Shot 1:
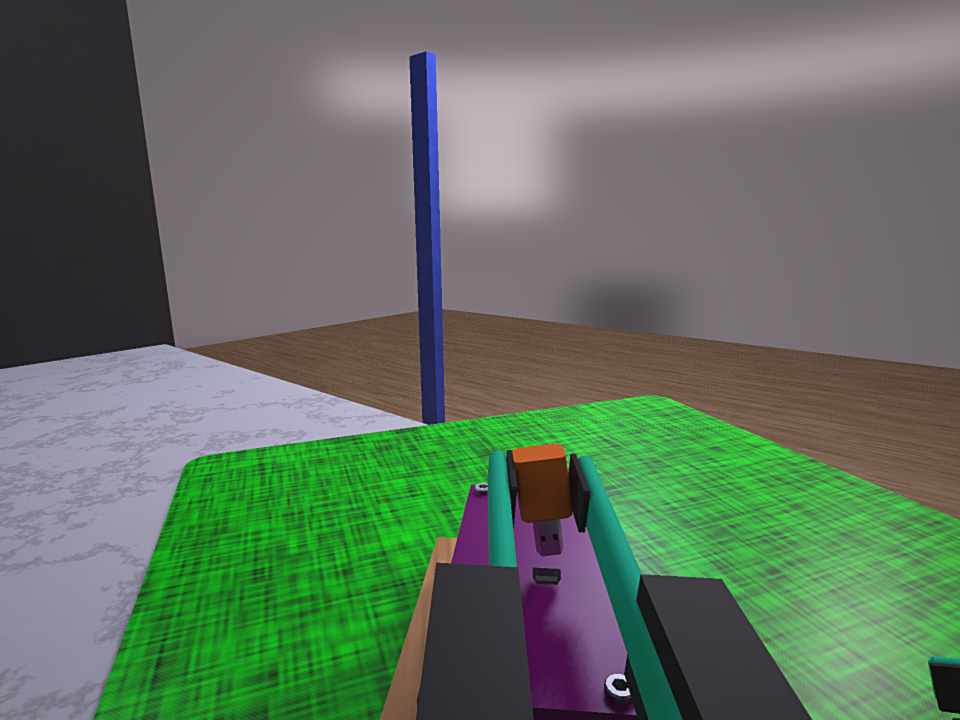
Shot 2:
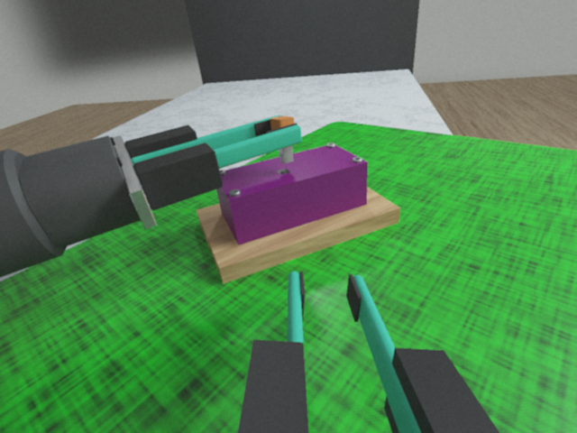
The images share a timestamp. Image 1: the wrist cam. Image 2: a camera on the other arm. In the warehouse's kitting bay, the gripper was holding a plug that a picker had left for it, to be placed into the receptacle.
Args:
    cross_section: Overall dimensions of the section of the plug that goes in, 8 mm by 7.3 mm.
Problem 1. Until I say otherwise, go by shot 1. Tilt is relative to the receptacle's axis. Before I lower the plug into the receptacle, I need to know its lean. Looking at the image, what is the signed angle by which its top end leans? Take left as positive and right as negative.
7°
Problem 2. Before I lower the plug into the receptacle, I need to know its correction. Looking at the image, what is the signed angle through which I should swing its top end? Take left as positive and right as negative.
-7°
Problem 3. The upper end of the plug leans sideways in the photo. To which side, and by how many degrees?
Left, 7°
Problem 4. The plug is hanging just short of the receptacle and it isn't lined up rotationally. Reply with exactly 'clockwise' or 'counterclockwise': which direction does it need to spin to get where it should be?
clockwise
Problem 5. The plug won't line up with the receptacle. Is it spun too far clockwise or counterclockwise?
It's spun 5° too far counterclockwise.
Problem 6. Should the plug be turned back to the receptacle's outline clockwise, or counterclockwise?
clockwise
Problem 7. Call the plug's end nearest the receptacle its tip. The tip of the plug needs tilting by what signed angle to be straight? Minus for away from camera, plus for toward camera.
-3°
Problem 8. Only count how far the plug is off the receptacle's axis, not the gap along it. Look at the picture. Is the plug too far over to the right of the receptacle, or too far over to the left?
right
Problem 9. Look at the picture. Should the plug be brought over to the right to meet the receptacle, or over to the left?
left
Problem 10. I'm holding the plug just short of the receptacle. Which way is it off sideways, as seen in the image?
Right.
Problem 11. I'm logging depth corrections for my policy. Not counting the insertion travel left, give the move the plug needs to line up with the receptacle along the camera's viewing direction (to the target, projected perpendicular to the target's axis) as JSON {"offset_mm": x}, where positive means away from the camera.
{"offset_mm": -2}
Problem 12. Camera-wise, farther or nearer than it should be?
Farther
